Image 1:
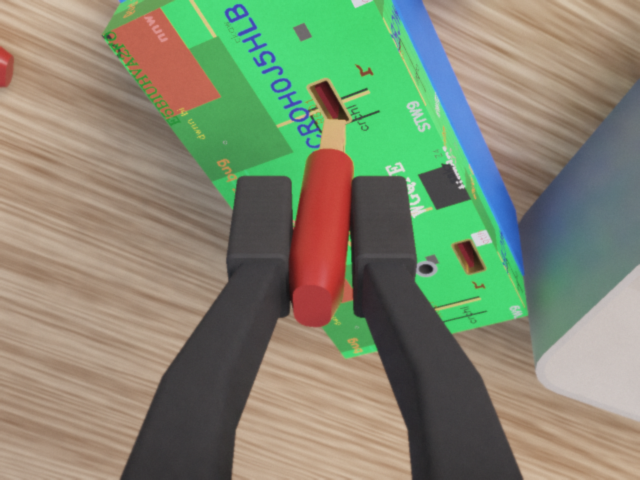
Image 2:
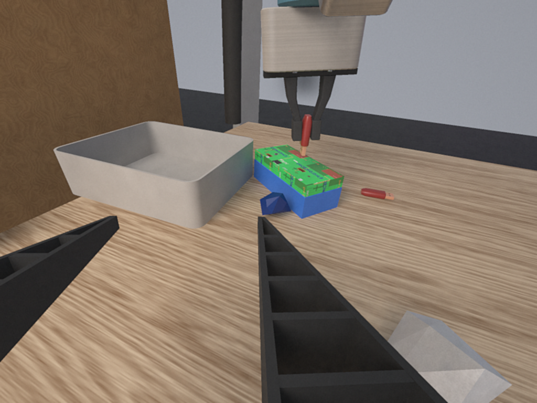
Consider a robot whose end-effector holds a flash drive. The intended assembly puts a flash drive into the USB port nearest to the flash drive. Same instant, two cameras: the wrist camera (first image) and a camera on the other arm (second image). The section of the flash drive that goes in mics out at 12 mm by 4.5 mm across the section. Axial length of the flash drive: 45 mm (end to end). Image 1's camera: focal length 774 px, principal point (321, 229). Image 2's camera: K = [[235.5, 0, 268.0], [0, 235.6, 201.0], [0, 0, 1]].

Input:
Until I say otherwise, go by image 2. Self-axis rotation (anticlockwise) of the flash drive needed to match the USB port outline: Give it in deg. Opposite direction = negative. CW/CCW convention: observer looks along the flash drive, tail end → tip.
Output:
+27
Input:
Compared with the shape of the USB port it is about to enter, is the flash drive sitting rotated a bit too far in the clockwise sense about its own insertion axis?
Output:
Yes
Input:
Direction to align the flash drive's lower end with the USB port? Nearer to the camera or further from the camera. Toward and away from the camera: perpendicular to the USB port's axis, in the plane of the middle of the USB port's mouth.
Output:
further
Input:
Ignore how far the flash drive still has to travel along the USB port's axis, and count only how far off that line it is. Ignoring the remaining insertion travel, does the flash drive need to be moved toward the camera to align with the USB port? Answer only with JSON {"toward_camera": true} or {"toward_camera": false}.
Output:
{"toward_camera": false}
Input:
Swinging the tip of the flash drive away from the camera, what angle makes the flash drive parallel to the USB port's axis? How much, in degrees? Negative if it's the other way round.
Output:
0
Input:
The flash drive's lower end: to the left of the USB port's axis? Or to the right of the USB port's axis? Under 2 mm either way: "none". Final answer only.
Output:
none
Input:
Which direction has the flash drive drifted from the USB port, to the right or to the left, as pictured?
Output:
It has drifted to the left.
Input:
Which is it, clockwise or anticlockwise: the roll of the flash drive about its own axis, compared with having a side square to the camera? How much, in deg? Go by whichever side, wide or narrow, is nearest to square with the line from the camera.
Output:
Unclear from this view: probably between 7° anticlockwise and 54° anticlockwise. A closer look or another angle would help.
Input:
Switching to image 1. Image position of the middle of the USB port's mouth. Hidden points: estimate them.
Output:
(329, 103)
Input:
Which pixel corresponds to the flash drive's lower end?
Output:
(334, 142)
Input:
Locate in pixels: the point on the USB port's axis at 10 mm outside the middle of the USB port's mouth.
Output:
(325, 128)
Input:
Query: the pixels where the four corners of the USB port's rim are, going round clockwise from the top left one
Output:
(308, 86), (326, 79), (350, 120), (332, 126)
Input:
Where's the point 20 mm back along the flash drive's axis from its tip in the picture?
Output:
(326, 205)
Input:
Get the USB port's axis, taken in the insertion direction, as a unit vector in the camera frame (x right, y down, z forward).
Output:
[0.09, -0.68, 0.72]
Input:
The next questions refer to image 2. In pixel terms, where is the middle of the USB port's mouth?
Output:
(301, 169)
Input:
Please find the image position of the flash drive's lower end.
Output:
(302, 154)
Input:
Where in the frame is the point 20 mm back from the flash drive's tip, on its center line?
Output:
(304, 137)
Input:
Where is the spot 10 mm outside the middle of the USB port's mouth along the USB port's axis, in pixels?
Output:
(302, 162)
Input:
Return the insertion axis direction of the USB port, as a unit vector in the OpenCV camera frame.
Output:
[-0.06, 0.84, 0.53]
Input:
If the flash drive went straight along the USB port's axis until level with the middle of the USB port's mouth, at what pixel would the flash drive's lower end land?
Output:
(299, 172)
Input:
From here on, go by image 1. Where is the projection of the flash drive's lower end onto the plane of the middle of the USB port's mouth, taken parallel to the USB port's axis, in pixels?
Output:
(342, 79)
